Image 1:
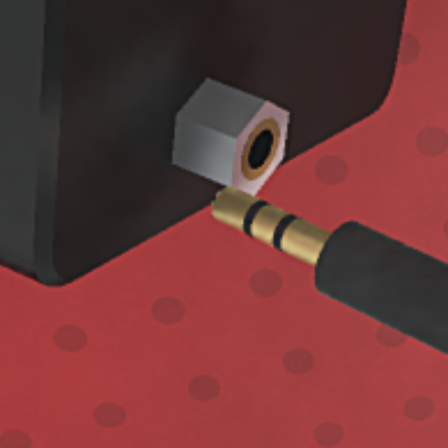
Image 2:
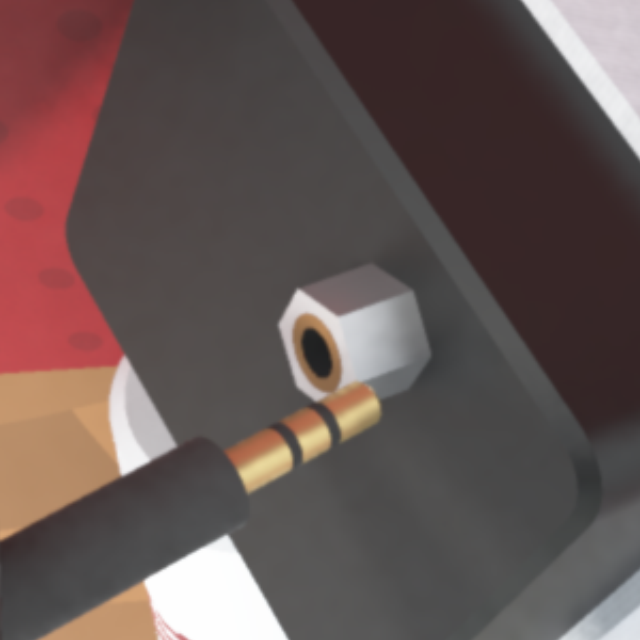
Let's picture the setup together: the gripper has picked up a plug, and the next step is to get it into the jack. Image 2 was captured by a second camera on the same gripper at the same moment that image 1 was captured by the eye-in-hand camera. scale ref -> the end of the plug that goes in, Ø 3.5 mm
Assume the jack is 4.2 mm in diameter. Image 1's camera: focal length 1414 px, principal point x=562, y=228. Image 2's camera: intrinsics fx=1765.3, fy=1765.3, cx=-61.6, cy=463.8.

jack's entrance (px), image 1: x=260, y=149
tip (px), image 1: x=221, y=201
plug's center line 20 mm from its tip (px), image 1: x=393, y=283
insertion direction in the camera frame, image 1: [-0.90, -0.35, 0.26]
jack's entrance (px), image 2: x=316, y=353
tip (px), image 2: x=369, y=399
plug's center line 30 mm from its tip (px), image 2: x=31, y=583
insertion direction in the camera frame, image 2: [0.90, -0.33, 0.29]
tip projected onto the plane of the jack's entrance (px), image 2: x=372, y=398
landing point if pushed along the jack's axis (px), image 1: x=218, y=200
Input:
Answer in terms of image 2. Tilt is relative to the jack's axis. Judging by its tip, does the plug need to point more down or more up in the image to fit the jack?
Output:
down
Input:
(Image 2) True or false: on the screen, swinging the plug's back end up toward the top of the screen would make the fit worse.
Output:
False
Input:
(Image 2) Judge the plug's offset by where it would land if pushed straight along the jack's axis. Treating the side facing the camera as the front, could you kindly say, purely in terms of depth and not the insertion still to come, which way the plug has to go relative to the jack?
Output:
Toward the back
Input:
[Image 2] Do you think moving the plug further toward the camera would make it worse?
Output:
Yes
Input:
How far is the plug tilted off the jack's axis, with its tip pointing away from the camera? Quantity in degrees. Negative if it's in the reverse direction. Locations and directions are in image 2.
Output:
1.1
